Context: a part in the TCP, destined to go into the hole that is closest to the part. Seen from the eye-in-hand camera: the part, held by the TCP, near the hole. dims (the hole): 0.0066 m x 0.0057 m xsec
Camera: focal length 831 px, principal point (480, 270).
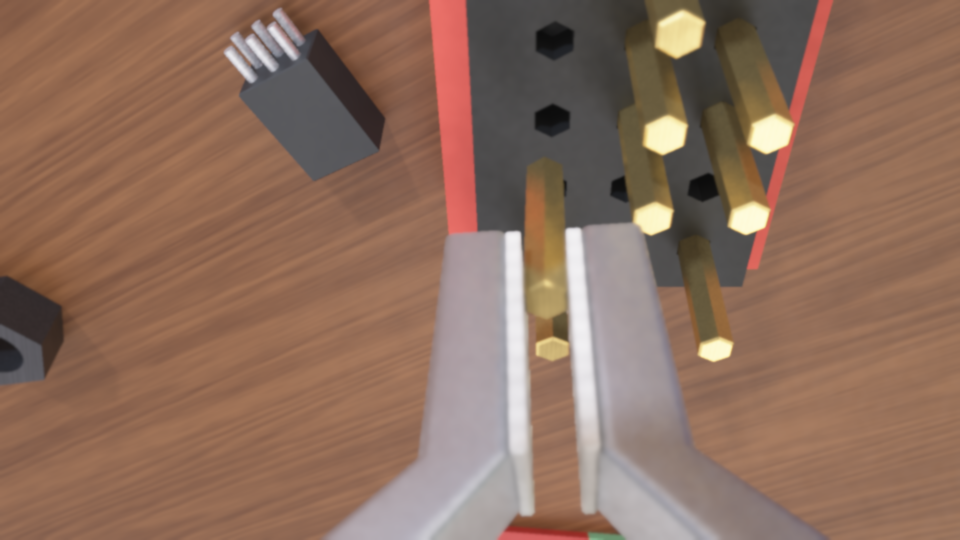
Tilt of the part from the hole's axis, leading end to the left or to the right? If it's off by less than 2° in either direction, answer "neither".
neither
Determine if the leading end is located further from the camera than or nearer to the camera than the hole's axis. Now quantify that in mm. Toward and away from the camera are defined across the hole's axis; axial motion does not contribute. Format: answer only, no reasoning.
0 mm
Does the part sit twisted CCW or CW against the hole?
It sits twisted 3.3° CCW.
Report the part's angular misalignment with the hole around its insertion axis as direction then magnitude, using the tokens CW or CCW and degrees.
CCW 3.3
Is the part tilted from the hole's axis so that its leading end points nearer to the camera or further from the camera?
Further
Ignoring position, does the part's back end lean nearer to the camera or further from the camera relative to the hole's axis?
Nearer
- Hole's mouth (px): (552, 120)
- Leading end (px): (545, 173)
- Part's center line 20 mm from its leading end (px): (545, 248)
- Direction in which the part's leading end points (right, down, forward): [0.06, -0.58, 0.81]
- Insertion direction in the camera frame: [0.03, -0.71, 0.71]
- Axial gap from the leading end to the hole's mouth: 13 mm
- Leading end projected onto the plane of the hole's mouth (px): (543, 123)
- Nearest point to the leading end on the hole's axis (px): (555, 170)
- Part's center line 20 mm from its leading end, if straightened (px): (548, 267)
